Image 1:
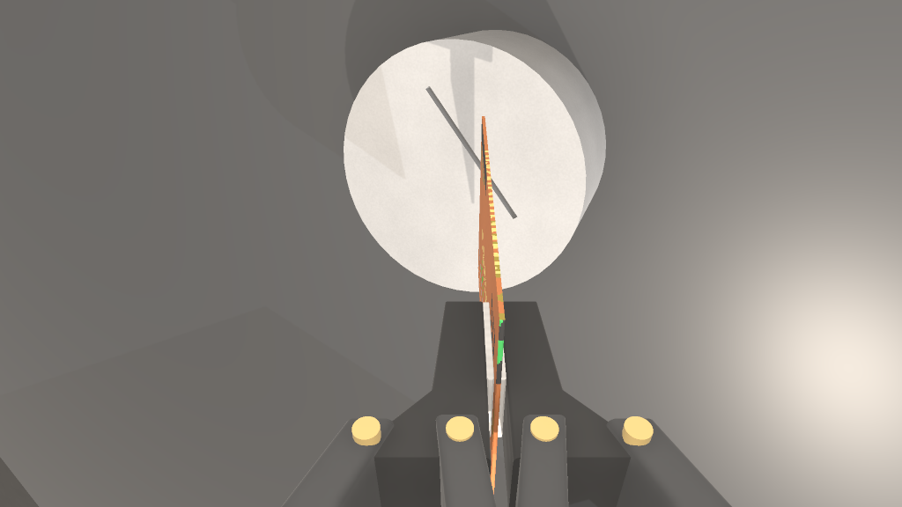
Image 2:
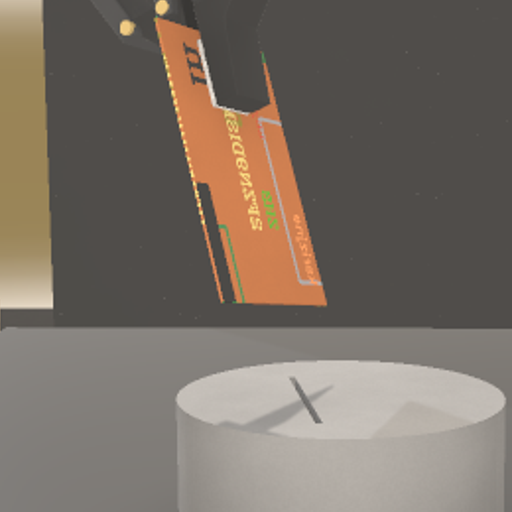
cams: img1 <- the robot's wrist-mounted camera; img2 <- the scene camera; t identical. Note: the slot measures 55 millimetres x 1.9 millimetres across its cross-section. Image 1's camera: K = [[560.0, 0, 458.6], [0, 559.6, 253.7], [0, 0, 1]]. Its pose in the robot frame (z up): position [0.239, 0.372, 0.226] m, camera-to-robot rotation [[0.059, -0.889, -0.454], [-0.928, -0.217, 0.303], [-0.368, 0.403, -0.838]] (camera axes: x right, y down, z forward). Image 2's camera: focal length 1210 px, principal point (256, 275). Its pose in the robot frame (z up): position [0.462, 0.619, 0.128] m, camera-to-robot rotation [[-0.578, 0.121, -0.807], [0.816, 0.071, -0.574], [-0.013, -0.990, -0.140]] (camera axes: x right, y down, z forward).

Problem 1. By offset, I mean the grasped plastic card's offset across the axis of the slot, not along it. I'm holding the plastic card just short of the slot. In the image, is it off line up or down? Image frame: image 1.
down
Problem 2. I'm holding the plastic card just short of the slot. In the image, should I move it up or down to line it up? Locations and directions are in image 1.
up
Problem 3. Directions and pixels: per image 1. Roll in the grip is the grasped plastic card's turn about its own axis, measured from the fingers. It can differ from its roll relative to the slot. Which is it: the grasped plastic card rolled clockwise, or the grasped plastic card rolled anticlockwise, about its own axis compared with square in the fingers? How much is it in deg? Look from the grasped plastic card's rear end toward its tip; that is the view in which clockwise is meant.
0 degrees
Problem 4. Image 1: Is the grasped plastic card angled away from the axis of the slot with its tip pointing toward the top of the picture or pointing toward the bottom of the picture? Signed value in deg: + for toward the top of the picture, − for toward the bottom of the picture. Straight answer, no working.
10
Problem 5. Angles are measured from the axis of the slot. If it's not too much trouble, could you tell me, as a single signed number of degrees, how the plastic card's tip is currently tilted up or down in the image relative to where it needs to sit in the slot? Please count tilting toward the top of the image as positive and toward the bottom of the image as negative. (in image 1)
+10°
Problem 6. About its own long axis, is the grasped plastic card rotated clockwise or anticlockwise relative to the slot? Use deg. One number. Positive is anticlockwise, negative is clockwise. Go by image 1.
-39
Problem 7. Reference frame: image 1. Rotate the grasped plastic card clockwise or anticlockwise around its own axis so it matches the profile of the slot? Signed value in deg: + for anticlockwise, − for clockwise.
39
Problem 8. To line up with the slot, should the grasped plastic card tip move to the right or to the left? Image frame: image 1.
left
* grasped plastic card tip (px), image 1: (481, 198)
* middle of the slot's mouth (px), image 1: (472, 154)
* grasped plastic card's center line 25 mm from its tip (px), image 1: (484, 243)
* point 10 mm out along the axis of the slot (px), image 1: (461, 161)
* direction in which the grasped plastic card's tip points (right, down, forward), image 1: [0.00, -0.58, 0.81]
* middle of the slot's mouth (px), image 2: (304, 398)
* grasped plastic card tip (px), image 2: (277, 304)
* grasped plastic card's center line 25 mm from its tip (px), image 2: (257, 223)
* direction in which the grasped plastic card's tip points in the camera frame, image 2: [0.23, 0.95, -0.20]
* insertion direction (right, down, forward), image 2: [0.01, 0.99, 0.14]
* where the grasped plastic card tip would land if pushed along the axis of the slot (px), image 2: (278, 389)
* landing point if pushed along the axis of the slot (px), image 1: (505, 175)
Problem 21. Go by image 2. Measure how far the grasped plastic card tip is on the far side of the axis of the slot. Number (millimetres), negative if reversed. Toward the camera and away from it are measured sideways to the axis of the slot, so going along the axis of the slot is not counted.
12
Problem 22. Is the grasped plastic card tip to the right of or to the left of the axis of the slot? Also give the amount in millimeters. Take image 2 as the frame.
8 mm left
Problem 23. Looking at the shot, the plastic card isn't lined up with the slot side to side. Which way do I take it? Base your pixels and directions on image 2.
Right
